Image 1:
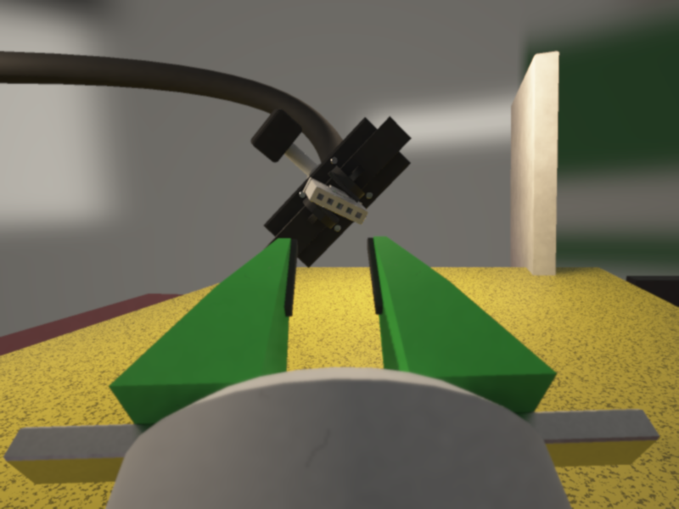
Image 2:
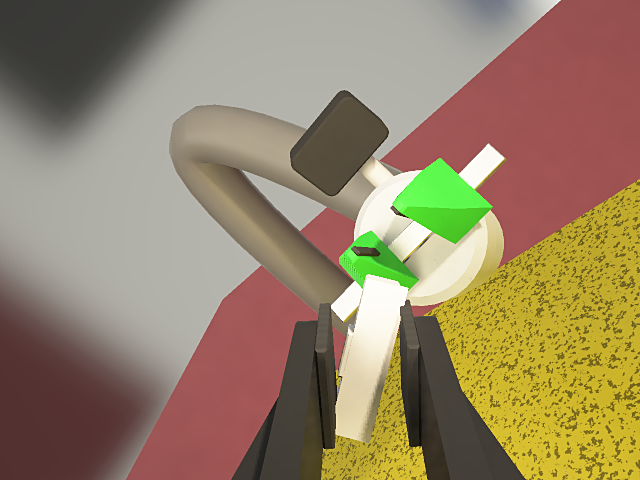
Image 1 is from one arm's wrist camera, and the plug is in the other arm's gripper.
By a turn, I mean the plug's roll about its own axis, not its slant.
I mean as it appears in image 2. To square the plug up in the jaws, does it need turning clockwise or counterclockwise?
counterclockwise

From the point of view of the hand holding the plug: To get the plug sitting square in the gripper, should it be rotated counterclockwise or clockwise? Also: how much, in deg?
16.7 degrees counterclockwise

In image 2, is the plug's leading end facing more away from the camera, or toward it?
away

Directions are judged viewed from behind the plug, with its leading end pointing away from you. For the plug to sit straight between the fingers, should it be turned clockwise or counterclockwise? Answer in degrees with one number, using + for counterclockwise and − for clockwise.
+16.7
